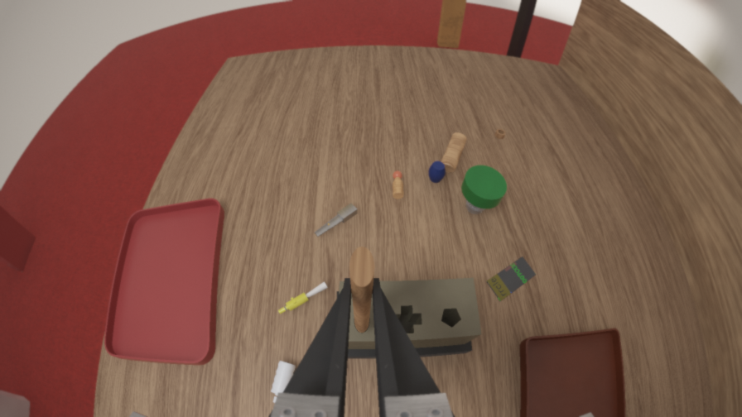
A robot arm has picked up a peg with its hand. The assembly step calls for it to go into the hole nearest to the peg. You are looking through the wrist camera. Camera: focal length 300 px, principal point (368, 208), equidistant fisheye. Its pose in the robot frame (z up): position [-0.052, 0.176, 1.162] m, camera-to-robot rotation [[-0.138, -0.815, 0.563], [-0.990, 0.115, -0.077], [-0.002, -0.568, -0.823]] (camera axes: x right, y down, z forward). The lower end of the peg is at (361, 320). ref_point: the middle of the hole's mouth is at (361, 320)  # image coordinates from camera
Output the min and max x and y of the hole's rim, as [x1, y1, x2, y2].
[354, 307, 369, 332]
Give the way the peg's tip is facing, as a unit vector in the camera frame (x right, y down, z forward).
[-0.02, 0.57, 0.82]
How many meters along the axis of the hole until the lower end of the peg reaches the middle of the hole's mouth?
Can't tell exactly from nearly end-on: probably 0.0040 to 0.0300 m. A side view would settle it.
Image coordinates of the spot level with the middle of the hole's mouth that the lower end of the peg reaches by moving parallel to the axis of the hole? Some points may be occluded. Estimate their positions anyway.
(362, 322)
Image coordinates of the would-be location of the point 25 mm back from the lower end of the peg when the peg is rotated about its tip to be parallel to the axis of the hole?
(361, 312)
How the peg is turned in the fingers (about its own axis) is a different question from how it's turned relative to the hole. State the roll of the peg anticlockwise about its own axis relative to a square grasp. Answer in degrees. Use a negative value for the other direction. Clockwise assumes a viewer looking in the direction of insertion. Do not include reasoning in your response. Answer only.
0
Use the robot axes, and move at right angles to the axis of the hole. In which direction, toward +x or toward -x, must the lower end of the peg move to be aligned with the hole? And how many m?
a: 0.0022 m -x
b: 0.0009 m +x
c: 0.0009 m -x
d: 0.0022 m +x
d
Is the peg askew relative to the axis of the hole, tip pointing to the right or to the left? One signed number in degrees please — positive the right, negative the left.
-1
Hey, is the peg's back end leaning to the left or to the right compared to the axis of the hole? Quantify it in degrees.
1° right
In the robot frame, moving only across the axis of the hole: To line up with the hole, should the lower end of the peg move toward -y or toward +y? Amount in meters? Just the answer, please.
0.0002 m -y
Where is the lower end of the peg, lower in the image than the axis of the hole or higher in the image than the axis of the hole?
lower
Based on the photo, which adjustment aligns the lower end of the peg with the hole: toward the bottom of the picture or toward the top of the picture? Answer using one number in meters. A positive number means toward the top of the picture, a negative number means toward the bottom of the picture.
0.0022
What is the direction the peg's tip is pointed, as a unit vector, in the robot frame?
[0.00, 0.02, -1.00]
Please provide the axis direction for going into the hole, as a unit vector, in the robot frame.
[0.00, 0.00, -1.00]
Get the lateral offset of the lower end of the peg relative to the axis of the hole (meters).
0.0022
